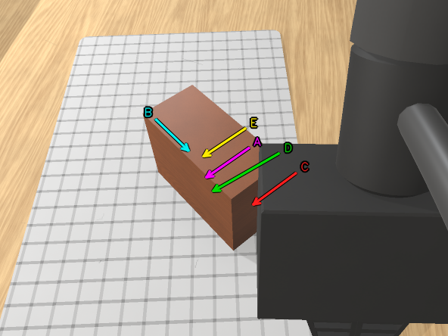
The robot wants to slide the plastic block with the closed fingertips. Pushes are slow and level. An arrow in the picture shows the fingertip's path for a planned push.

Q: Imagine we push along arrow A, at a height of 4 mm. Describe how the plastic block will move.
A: It slides, and turns counterclockwise by about 20° (seen from above).
